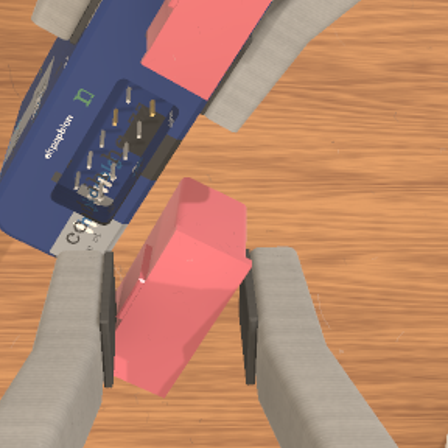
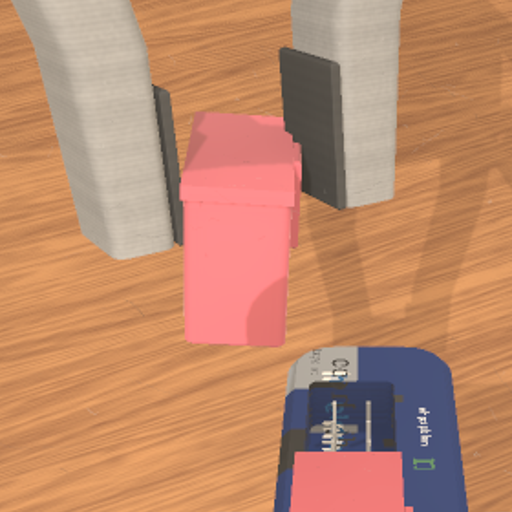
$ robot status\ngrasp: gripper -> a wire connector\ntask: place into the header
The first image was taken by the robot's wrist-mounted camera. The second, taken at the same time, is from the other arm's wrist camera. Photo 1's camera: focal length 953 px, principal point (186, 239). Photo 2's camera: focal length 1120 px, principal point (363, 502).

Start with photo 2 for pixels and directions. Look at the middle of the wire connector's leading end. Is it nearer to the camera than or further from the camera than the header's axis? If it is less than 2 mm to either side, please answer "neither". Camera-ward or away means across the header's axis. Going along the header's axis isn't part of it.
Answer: further
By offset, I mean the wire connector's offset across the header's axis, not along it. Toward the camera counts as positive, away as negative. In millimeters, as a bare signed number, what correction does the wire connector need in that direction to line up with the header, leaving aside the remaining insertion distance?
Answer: 4
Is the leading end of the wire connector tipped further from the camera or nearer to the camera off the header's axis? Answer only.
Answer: nearer
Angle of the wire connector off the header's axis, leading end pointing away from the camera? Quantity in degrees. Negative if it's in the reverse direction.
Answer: -2.6
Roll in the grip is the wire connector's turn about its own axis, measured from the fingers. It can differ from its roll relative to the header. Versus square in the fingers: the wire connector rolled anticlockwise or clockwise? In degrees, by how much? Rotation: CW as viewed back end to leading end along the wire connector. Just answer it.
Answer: clockwise, 27.7 deg
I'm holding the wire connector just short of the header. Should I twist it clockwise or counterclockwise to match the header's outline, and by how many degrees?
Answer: Clockwise, 3.6 degrees.
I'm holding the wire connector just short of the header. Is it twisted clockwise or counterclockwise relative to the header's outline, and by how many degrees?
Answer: Counterclockwise, 3.6 degrees.
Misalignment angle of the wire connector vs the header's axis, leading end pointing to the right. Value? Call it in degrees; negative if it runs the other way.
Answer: -4.9
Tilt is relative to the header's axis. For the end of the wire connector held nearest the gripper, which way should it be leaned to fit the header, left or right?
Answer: left
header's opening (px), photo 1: (113, 155)
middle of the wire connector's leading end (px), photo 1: (178, 252)
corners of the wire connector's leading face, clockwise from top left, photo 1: (184, 173), (249, 206), (173, 324), (112, 296)
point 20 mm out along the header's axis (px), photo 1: (110, 197)
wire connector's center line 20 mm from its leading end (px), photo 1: (171, 308)
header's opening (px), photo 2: (350, 433)
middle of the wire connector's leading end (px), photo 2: (237, 298)
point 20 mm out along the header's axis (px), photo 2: (349, 326)
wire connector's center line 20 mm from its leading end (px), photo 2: (240, 171)
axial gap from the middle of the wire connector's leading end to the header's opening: 24 mm
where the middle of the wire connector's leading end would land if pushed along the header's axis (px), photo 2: (247, 425)
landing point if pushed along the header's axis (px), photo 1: (176, 198)
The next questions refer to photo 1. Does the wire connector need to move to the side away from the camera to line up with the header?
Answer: No
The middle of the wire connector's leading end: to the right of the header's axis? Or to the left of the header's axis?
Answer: right
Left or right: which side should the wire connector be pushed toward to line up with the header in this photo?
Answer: left
